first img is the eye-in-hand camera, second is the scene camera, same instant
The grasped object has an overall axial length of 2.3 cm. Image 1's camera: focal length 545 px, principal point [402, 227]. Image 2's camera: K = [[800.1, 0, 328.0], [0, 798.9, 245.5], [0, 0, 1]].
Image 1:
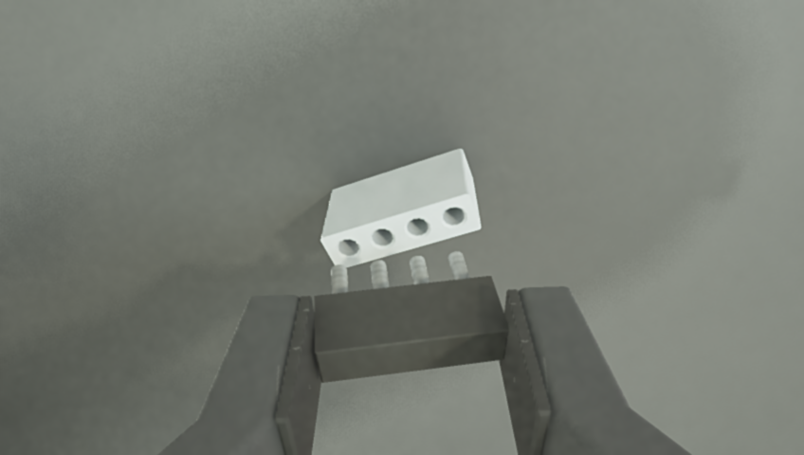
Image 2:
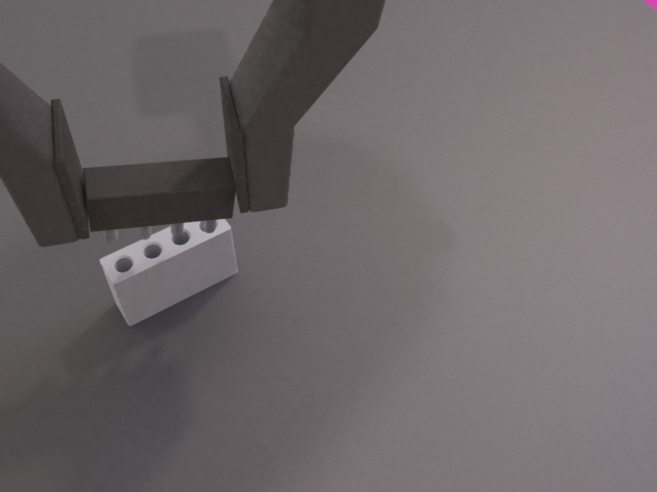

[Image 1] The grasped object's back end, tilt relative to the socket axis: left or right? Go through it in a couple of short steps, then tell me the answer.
Leading end at [397, 263]
20 mm back along its center line: [411, 343]
If it were straight, that would be at [394, 336]
The difference has a component of 17.3 px right
At about 5.7 px/mm, that's 17.3 / 5.7 = 3.0 mm
Its back end leans asin(3.0 / 20) = 9° that way, so its leading end points left
Answer: Right
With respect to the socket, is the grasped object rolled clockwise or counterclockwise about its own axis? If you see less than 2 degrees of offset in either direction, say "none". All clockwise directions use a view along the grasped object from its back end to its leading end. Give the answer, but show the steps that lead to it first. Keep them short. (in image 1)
Across its leading end, its midline runs from [331, 270] to [462, 256]
Matched to the socket, that would run from [337, 284] to [459, 241]
So it's rolled about 19° clockwise
Answer: Clockwise
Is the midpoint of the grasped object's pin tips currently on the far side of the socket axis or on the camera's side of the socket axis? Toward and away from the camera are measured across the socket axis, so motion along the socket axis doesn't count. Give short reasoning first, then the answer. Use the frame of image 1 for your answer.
Image 1: leading end at [397, 263], socket at [399, 233]
Image 2: leading end at [161, 232], socket at [166, 243]
Let g be the gap along the axis, d the offset away from image 1's camera, and s the offset to the right in image 1
s ≈ -0.2 mm
In image 1 it looks 6.1 mm out along the axis: 0.59 g + 0.81 d = 6.1
In image 2 it looks 2.9 mm out along the axis: 0.63 g - 0.77 d - 0.12 s = 2.9
Solving: g = 7.3 mm, d = 2.2 mm
Answer: Far side
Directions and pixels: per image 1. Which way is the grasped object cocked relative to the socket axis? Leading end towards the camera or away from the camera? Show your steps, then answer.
Leading end at [397, 263]
20 mm back along its center line: [411, 343]
If it were straight, that would be at [394, 336]
The difference has a component of 8.2 px away from the camera
At about 3.96 px/mm, that's 8.2 / 3.96 = 2.1 mm
Its back end leans asin(2.1 / 20) = 6° that way, so its leading end points towards the camera
Answer: Towards
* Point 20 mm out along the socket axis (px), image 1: [397, 298]
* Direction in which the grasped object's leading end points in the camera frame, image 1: [-0.13, -0.66, 0.74]
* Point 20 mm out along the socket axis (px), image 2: [152, 192]
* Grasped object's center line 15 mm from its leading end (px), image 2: [160, 197]
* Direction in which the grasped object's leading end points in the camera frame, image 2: [-0.17, 0.54, 0.83]
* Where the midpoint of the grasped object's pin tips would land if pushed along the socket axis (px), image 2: [165, 250]
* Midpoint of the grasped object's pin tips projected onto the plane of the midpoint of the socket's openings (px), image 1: [398, 241]
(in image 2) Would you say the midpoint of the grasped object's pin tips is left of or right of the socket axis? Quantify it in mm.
0.6 mm left
